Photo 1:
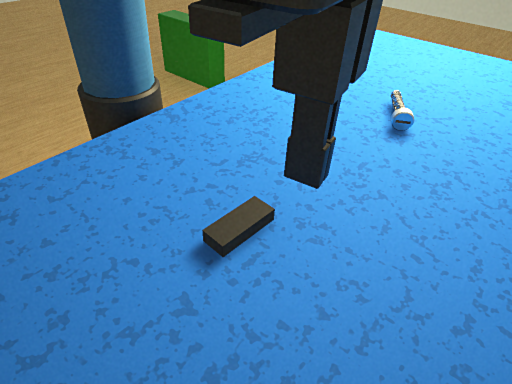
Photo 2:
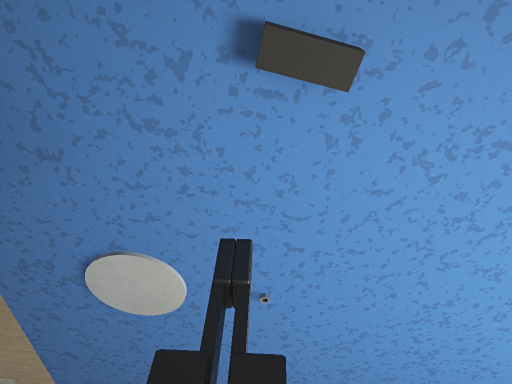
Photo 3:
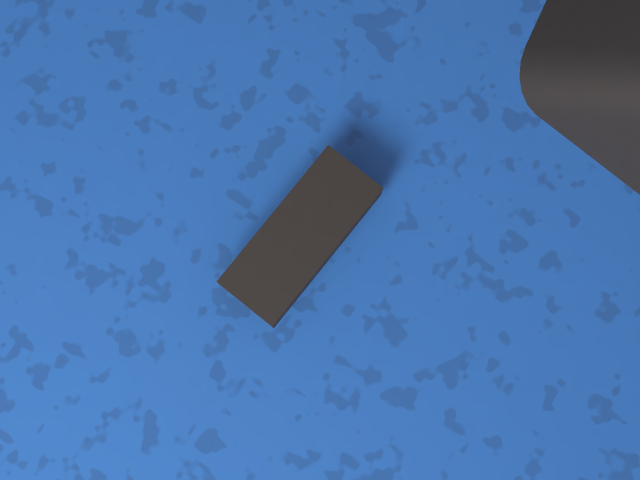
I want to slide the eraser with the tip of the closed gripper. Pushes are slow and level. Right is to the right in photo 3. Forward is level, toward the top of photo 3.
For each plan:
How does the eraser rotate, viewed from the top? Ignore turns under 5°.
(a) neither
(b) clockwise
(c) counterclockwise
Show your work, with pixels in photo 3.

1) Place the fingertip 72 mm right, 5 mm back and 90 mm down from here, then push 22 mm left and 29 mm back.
Center of mass: (300, 237)
Path: (418, 85) to (347, 177)
The line of the push goes through the center of mass.
That leaves almost no lever to turn it.
Answer: a
